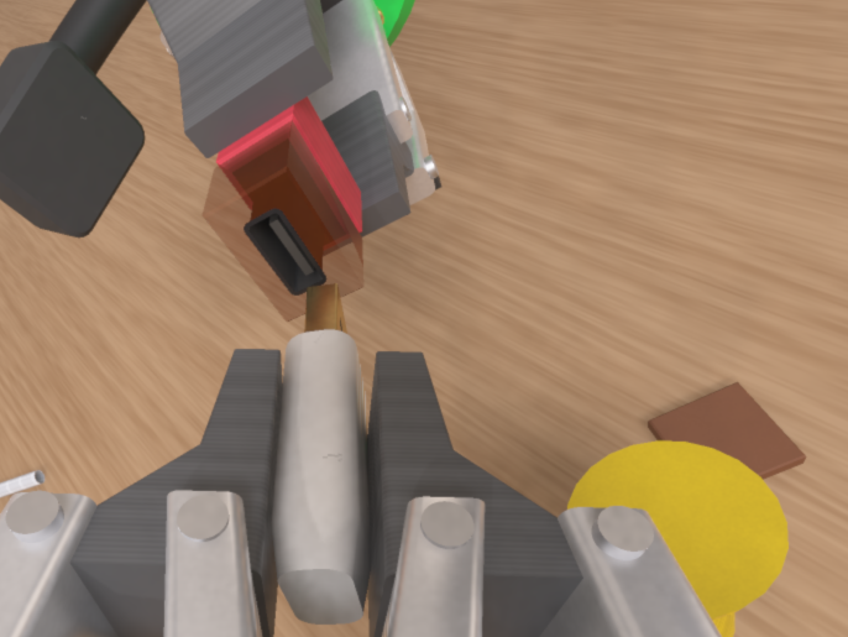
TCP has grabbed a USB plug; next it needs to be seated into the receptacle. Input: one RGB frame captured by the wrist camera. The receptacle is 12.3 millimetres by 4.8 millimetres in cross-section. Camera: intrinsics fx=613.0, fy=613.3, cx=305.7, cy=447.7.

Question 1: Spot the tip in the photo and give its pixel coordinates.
(329, 316)
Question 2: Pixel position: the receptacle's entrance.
(286, 254)
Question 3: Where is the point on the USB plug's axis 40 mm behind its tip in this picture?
(323, 558)
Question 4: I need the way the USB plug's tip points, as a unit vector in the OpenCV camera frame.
[0.04, -0.79, 0.61]
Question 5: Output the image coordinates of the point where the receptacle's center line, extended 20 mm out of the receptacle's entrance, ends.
(276, 352)
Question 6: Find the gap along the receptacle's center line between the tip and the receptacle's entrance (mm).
2.5 mm
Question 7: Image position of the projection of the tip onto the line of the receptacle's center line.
(285, 265)
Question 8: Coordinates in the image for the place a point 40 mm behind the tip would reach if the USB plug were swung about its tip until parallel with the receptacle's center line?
(323, 557)
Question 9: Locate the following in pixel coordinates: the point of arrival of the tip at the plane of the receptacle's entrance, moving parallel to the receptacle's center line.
(329, 306)
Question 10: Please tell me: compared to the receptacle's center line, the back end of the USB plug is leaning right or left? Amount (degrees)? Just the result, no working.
0°
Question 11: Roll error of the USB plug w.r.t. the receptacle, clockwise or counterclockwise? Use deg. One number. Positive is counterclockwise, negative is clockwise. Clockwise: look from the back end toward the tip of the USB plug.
-20
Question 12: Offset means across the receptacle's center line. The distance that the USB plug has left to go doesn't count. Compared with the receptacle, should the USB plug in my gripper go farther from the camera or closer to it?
It should go closer to the camera.
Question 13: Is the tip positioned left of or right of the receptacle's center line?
Right
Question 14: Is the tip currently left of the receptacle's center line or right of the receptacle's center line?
Right
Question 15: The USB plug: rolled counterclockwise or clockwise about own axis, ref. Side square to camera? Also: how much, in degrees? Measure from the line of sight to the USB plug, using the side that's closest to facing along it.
Counterclockwise, 11°
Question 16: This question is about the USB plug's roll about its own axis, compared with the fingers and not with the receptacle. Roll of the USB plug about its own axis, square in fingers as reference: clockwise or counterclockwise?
Counterclockwise
